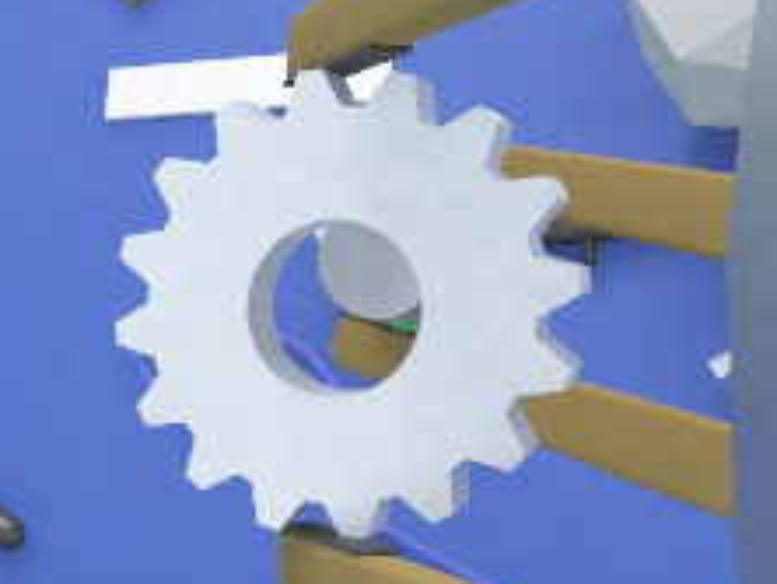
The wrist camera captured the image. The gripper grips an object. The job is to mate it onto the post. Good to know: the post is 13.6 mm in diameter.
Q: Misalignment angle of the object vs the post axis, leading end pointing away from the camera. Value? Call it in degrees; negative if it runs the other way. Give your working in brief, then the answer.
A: If it were straight, the object would be seen about 16° from end-on
It's seen about 14° from end-on
Its back end leans 16 - 14 = 2° nearer to the camera, so its leading end points further from the camera
So: 2
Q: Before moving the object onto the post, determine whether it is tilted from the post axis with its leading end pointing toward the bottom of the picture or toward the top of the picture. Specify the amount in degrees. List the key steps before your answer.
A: Leading end at (354, 305)
10 mm back along its center line: (328, 310)
If it were straight, that would be at (325, 304)
The difference has a component of 5.6 px toward the bottom of the picture
At about 10.41 px/mm, that's 5.6 / 10.41 = 0.5 mm
Its back end leans asin(0.5 / 10) = 3° that way, so its leading end points toward the top of the picture
So: up, 3°
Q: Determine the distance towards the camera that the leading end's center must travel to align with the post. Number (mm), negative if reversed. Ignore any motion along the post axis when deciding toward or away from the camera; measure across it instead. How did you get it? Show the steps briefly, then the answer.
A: Leading end at (354, 305), post at (378, 256)
Gap along the axis ≈ 12.3 mm
Pushed straight on, it lands at (385, 307)
Its miss has a component of 14.2 px nearer to the camera
Scale that way ≈ 9.0 px/mm
Offset = 14.2 / 9.0 = 1.6 mm
So: -1.6
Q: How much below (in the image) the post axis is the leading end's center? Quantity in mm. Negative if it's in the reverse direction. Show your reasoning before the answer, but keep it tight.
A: Leading end at (354, 305), post at (378, 256)
Gap along the axis ≈ 12.3 mm
Pushed straight on, it lands at (385, 307)
Its miss has a component of 49.3 px toward the bottom of the picture
Scale that way ≈ 9.22 px/mm
Offset = 49.3 / 9.22 = 5.3 mm
So: 5.3
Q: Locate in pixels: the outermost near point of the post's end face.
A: (440, 263)
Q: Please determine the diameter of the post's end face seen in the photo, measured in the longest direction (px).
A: 127 px
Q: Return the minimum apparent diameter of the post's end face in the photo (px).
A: 120 px
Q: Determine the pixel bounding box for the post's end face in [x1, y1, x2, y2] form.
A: [318, 194, 440, 318]
